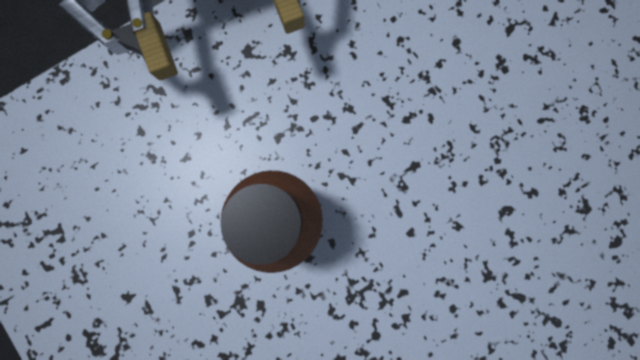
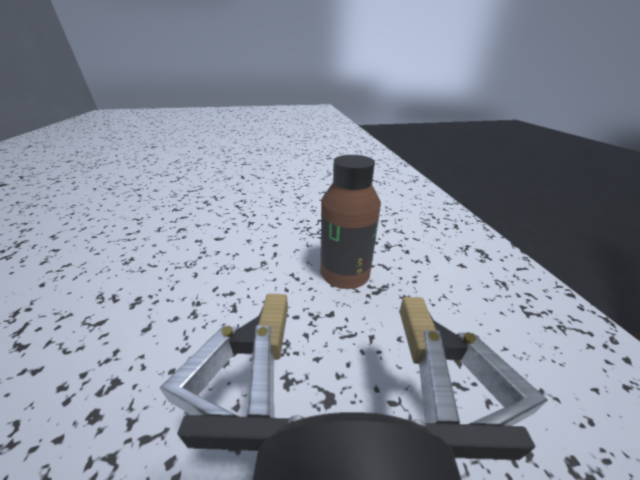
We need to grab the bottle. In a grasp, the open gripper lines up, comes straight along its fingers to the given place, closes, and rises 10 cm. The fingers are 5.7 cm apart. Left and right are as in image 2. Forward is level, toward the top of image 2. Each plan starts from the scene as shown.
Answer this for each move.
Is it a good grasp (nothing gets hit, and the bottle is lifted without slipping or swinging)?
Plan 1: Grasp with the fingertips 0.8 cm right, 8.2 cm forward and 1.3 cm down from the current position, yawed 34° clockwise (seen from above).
Yes
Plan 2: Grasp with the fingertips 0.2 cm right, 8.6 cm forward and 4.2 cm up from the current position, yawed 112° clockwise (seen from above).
No
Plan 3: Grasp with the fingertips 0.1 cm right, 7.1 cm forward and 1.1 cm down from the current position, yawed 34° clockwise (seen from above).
No
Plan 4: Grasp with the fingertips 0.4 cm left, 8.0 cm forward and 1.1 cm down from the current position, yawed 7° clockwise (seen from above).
No
